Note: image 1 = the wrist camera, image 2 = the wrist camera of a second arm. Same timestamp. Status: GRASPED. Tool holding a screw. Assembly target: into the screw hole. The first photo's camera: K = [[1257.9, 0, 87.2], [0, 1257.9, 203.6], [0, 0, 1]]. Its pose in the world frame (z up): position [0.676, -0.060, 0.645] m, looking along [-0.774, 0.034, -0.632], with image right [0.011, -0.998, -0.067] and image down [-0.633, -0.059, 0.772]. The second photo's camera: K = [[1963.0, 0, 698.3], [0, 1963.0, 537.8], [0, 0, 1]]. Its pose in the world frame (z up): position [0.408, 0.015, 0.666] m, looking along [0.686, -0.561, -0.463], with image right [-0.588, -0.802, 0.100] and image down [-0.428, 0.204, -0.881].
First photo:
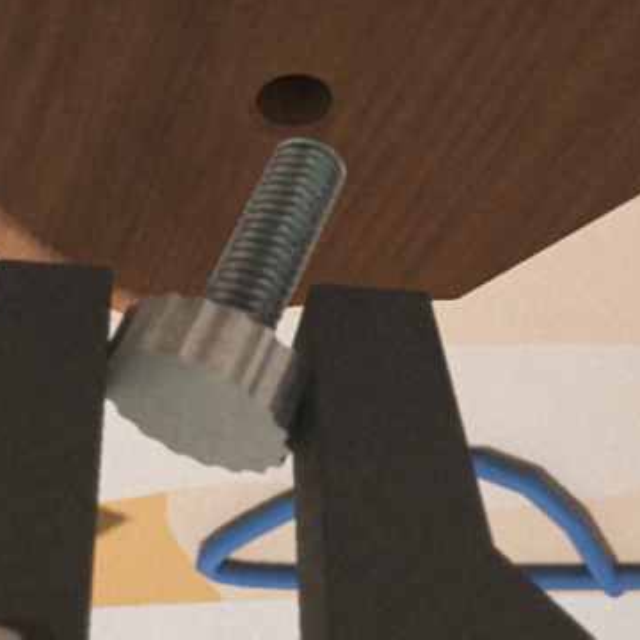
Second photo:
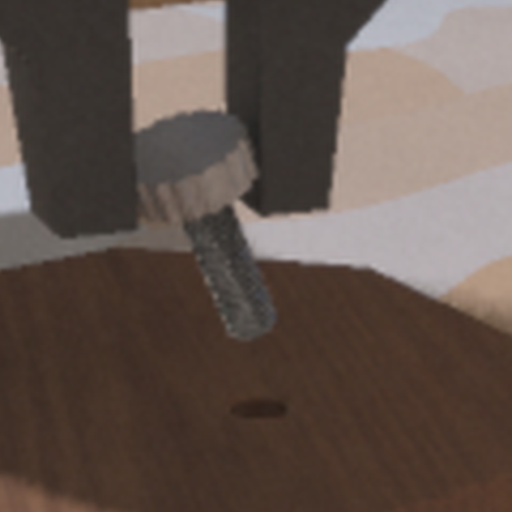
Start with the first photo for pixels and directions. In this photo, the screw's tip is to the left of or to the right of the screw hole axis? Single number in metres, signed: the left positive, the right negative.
-0.0011
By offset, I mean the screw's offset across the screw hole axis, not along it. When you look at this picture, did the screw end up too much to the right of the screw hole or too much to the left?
right
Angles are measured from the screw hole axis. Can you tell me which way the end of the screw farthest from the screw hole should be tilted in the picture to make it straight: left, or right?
Right
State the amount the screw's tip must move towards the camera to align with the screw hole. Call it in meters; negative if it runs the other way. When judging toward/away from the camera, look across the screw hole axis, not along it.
-0.0027
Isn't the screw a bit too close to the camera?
Yes
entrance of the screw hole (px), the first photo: [294, 107]
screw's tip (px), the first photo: [311, 162]
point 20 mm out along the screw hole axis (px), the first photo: [304, 301]
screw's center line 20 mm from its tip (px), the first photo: [213, 366]
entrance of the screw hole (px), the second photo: [259, 404]
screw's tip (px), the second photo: [253, 325]
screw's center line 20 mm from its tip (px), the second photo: [192, 178]
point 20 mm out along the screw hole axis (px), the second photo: [258, 238]
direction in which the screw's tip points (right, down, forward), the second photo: [0.17, 0.71, 0.68]
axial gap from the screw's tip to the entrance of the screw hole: 0.0086 m
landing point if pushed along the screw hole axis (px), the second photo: [253, 394]
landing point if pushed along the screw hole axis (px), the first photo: [306, 83]
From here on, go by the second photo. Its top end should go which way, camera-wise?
Away from the camera.
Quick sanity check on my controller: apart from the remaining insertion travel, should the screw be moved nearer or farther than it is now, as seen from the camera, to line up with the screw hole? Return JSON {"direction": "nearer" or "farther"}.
{"direction": "nearer"}
